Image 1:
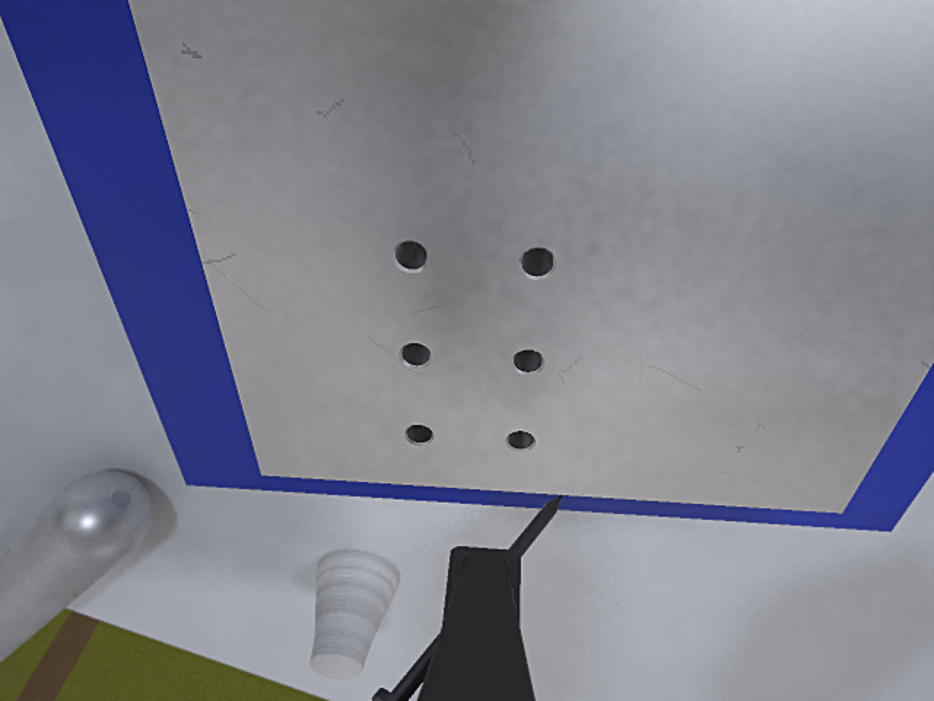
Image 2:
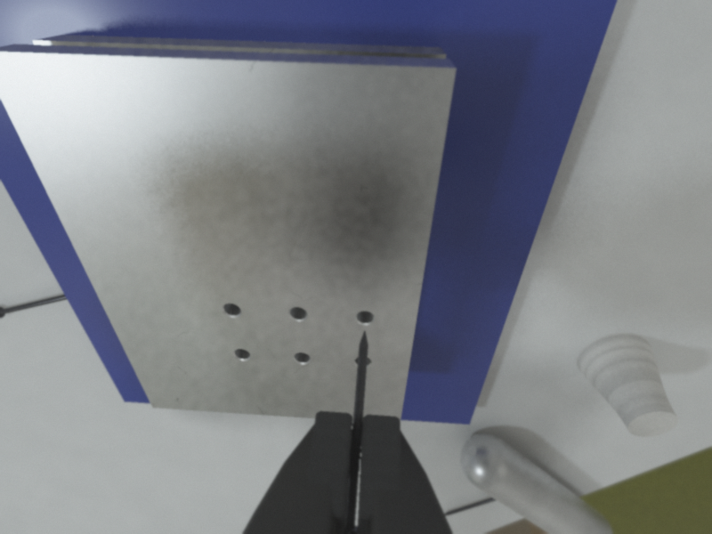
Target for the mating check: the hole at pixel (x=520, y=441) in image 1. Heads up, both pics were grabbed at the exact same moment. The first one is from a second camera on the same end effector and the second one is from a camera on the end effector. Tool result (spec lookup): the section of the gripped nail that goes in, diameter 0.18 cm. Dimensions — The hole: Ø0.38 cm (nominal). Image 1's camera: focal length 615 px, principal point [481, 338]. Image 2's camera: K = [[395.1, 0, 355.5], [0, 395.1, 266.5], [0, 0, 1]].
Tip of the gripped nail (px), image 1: [561, 495]
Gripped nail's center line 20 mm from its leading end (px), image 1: [472, 606]
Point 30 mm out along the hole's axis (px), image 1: [518, 647]
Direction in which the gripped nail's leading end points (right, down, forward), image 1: [0.59, -0.45, 0.67]
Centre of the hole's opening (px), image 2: [365, 318]
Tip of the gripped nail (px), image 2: [364, 330]
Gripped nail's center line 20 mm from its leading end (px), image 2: [356, 442]
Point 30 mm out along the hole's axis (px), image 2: [357, 449]
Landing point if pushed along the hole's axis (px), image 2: [366, 299]
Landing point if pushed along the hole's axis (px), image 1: [558, 444]
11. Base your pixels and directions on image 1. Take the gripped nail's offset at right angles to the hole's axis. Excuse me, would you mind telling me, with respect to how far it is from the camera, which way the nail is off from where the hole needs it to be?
Too far from the camera
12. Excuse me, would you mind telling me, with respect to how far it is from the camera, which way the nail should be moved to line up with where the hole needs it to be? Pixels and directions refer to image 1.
Nearer the camera
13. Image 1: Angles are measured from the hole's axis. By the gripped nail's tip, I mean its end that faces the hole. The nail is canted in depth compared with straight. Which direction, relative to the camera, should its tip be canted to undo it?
Toward the camera
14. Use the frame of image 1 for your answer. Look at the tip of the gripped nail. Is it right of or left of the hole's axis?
Right
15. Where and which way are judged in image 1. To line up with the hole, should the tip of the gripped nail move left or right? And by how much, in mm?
5.6 mm left
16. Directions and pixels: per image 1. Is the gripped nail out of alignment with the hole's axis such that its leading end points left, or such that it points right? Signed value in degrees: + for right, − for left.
33
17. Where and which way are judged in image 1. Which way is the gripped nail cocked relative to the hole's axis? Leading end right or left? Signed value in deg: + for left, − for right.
-33
